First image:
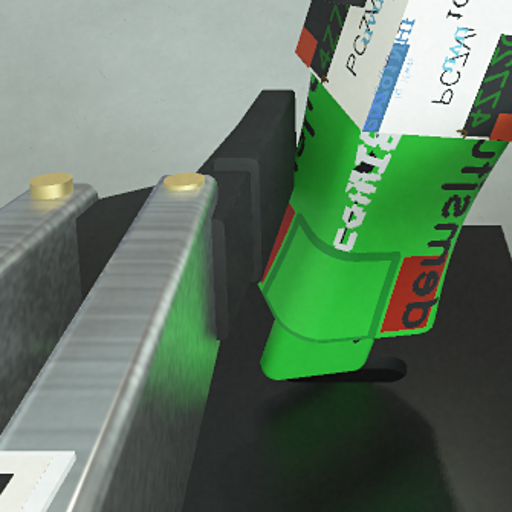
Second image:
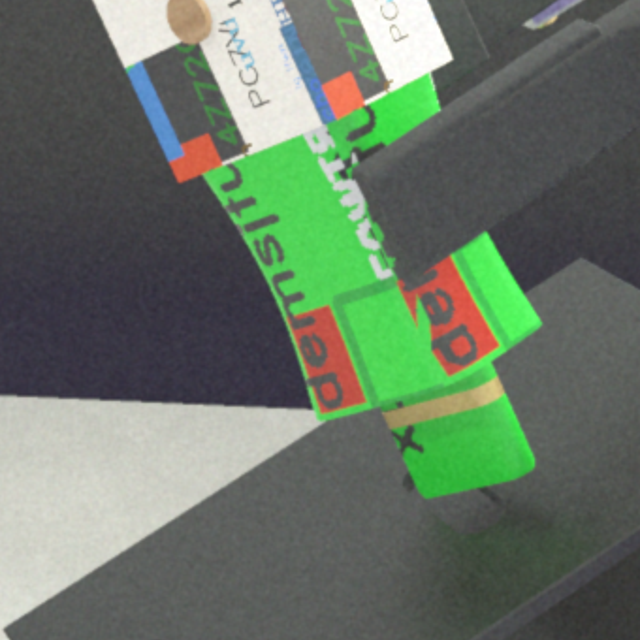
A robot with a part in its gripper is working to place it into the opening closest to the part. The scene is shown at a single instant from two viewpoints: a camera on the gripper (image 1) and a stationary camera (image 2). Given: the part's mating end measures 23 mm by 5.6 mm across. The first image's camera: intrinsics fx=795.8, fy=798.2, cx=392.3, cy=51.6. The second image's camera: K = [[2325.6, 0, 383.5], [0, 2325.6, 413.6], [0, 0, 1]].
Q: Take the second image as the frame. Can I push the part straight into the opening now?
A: Not yet. Tilt the part's rear end 20° closer to the camera, pivoting on its tip. Turn it 30° clockwise, as seen from its rear end. Move the part 4.3 mm left and 4.7 mm farther from the camera. Then slide it straight in.

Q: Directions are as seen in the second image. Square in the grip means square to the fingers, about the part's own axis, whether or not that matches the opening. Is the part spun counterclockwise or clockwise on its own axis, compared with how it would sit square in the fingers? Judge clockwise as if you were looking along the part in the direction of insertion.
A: counterclockwise
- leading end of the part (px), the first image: [313, 364]
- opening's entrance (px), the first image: [342, 368]
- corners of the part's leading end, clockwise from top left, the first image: [258, 360], [354, 349], [365, 369], [268, 381]
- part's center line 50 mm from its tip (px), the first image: [395, 145]
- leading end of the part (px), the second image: [478, 482]
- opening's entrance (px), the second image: [452, 494]
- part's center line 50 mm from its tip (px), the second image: [341, 181]
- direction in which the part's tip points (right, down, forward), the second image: [0.41, 0.89, 0.17]
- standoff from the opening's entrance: 2.9 mm
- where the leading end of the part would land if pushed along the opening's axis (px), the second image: [485, 496]
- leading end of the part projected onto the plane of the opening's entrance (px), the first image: [313, 378]

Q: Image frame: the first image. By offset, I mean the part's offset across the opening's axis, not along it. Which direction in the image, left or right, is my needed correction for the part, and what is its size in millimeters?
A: Right, 5.8 mm
